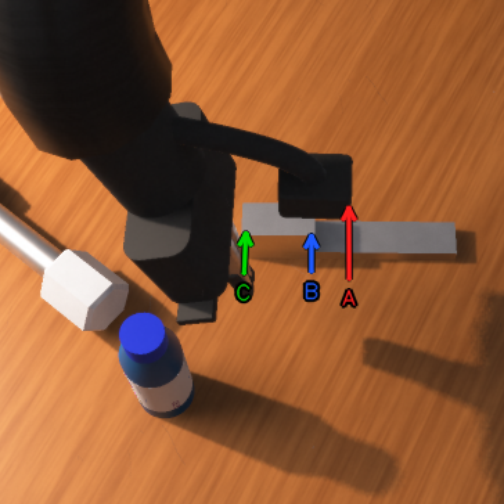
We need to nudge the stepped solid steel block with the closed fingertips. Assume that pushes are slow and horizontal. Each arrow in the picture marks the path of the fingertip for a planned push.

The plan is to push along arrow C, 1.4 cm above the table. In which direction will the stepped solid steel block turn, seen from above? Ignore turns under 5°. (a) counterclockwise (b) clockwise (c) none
b

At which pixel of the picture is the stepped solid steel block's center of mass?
[319, 234]

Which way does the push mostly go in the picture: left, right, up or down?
up
